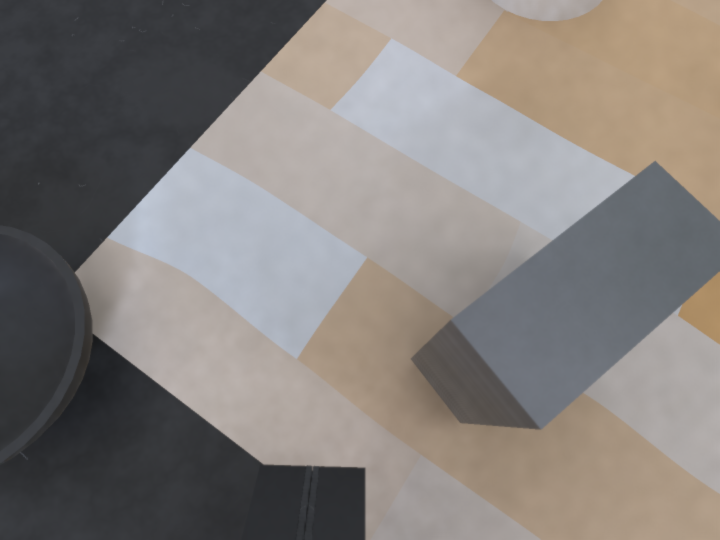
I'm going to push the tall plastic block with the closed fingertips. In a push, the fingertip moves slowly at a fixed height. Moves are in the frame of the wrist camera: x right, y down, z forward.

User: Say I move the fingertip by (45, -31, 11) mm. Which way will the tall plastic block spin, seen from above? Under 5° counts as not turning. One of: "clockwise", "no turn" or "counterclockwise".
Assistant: no turn
